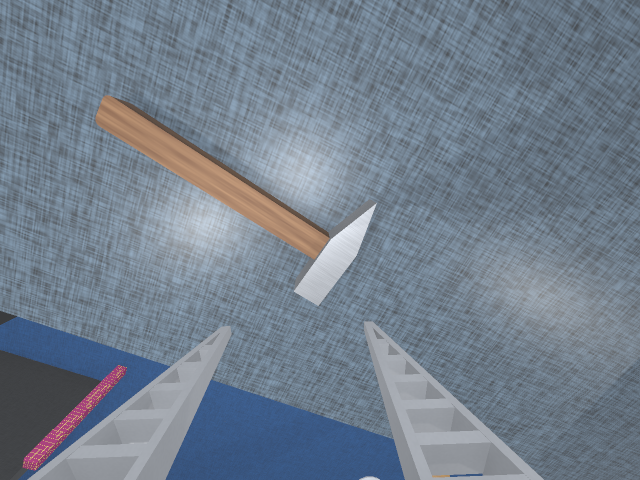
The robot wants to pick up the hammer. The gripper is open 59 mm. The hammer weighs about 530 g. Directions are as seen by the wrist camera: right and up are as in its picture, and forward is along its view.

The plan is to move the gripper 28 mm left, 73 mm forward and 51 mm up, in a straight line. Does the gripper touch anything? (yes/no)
no

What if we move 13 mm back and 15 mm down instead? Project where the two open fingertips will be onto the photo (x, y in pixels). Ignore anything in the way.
(218, 381) and (370, 376)

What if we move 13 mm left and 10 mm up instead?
(200, 308) and (333, 303)

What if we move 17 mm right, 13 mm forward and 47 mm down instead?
(276, 414) and (393, 410)

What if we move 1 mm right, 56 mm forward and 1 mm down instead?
(263, 299) and (350, 297)
